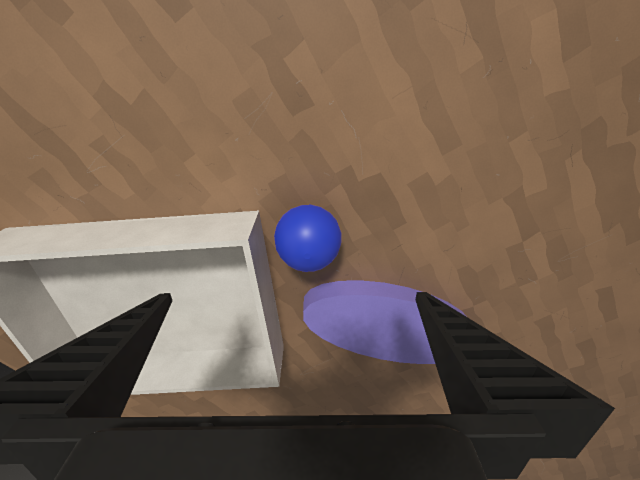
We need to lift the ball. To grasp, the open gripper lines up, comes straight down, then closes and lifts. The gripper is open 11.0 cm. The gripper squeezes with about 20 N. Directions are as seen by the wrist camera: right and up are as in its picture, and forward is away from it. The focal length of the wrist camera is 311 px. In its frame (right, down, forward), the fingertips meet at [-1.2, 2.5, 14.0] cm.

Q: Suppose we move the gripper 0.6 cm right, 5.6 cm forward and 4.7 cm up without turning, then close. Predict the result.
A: A finger catches its edge, and pushes it aside.

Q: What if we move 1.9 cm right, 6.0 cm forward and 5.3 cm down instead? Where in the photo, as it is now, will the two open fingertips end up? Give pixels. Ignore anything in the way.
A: [245, 363] and [416, 361]
